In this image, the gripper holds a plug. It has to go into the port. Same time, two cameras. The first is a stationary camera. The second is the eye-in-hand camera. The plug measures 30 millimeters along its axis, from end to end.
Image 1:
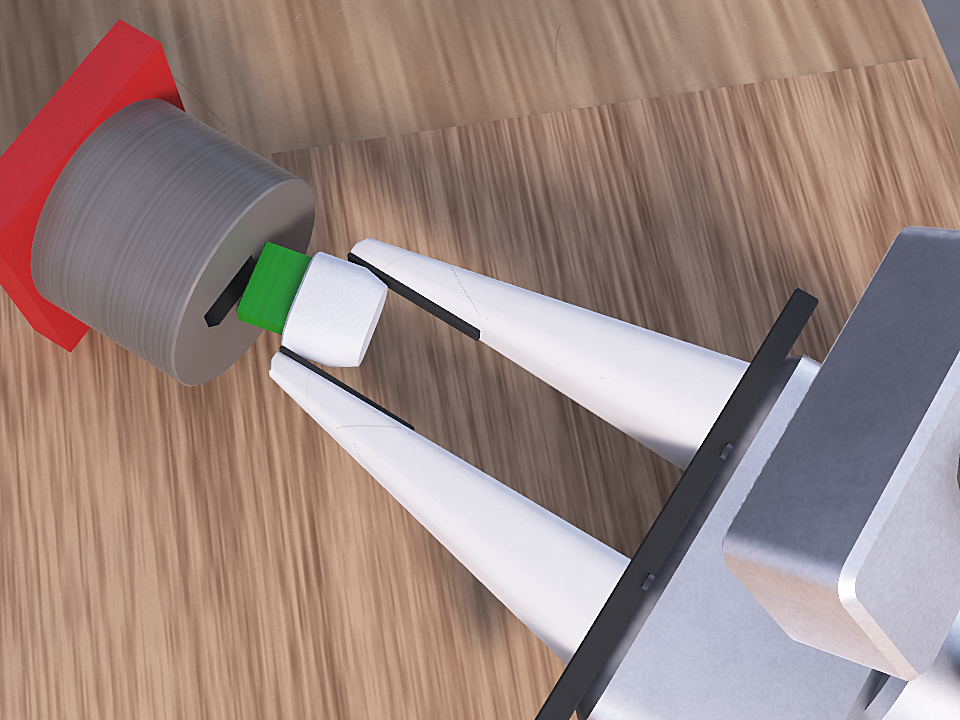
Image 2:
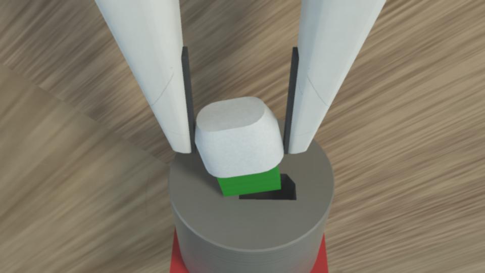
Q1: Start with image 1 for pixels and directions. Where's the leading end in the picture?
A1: (252, 283)
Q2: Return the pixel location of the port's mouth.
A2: (231, 294)
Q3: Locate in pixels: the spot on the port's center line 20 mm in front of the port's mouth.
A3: (302, 337)
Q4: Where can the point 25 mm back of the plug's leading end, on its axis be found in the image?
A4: (353, 319)
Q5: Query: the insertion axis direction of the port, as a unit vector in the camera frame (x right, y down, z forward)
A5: [-0.84, -0.50, 0.20]
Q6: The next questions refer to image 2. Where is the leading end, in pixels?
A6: (252, 181)
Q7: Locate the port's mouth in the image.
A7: (267, 186)
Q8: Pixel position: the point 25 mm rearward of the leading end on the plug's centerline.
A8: (234, 125)
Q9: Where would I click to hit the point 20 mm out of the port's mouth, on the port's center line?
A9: (270, 147)
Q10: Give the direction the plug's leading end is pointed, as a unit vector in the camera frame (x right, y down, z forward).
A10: [0.23, 0.71, 0.67]
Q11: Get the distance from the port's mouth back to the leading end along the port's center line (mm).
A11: 2 mm
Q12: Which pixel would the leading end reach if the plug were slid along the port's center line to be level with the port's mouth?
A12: (252, 185)
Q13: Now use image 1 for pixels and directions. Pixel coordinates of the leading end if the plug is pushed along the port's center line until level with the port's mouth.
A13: (244, 278)
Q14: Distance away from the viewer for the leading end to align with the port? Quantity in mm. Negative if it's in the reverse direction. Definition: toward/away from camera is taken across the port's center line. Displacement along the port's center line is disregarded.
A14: -2
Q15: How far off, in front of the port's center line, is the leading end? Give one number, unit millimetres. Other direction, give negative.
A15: -2
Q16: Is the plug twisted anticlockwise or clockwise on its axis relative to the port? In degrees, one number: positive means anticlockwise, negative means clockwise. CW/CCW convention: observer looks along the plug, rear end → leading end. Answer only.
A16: 1
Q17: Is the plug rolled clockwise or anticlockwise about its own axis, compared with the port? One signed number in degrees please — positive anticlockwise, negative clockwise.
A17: 1
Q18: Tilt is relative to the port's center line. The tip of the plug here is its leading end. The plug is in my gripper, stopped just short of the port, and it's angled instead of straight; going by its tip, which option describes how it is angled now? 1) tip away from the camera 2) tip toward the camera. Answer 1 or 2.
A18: 2
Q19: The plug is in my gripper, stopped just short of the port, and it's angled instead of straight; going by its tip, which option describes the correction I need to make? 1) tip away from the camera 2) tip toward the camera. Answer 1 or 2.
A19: 1
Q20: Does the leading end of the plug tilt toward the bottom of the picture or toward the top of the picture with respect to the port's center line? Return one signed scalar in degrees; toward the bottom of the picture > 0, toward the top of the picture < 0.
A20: 11
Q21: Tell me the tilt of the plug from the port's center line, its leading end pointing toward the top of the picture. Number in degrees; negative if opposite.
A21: -11
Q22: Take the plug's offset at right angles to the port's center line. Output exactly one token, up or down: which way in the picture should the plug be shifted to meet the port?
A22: down
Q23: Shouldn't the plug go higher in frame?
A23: No
